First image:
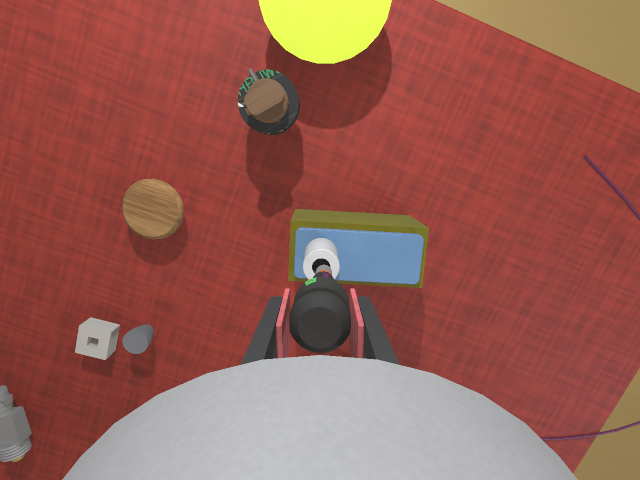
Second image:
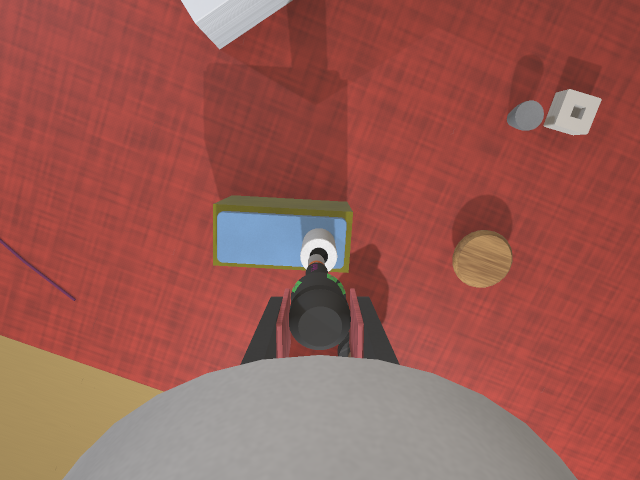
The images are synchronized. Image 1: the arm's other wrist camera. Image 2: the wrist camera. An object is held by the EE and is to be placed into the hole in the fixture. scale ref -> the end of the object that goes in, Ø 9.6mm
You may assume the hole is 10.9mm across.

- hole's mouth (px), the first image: [321, 267]
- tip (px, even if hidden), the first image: [323, 272]
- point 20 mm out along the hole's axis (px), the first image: [321, 277]
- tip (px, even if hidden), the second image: [316, 261]
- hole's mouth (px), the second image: [318, 256]
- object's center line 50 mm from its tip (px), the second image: [318, 295]
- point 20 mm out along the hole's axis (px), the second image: [318, 265]
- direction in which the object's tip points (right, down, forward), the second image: [-0.03, -0.25, 0.97]
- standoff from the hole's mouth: 11.4 mm
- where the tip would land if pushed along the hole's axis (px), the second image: [316, 256]
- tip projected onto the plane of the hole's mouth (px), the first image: [323, 267]
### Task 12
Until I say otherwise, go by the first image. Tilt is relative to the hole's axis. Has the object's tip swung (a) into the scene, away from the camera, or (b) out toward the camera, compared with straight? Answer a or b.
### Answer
a
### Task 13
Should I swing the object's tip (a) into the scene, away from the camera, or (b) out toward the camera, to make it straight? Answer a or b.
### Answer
b
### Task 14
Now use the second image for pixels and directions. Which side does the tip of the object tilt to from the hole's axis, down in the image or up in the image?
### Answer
up
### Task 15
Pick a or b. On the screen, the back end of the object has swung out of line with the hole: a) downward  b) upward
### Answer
a
